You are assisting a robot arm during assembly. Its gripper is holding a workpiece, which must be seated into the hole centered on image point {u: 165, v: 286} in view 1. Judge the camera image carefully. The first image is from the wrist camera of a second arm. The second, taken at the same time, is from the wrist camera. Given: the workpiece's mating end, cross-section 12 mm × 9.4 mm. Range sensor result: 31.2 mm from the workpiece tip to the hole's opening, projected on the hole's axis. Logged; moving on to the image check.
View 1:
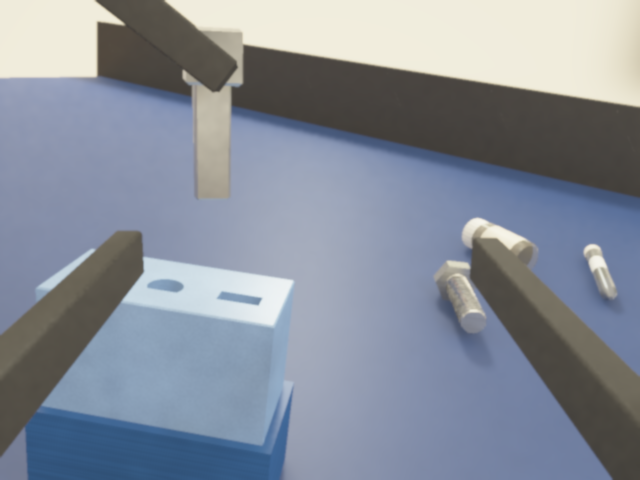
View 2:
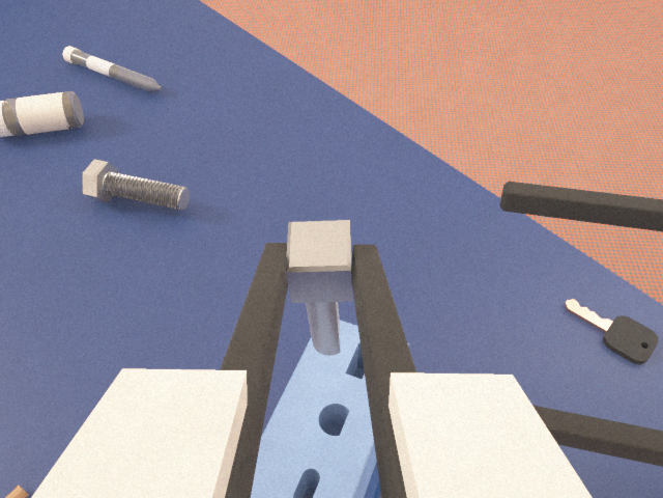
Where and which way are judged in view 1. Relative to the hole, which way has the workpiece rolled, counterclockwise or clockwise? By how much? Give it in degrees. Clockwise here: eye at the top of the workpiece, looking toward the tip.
counterclockwise, 22°
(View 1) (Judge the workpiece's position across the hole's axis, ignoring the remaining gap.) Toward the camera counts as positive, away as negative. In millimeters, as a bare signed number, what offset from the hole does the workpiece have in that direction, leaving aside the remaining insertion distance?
-3
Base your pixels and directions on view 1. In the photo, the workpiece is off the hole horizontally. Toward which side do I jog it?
The left side
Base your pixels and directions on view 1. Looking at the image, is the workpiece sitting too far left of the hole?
No
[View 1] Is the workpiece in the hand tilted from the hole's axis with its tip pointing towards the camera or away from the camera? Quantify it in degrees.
towards, 3°
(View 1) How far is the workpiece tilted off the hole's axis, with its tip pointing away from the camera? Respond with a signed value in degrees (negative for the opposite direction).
-3
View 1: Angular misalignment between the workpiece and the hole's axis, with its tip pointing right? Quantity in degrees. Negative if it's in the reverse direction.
3
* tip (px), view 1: (212, 197)
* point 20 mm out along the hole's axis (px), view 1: (167, 230)
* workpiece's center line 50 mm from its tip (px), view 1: (211, 39)
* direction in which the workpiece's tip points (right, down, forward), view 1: [-0.05, 0.95, 0.30]
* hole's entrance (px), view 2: (335, 419)
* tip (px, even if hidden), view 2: (330, 340)
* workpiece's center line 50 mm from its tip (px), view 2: (319, 251)
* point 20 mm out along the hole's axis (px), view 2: (335, 394)
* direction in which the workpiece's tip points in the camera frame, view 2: [0.05, 0.60, 0.80]
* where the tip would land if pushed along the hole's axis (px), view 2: (330, 383)
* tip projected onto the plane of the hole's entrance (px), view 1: (207, 284)
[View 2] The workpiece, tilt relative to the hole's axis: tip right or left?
right
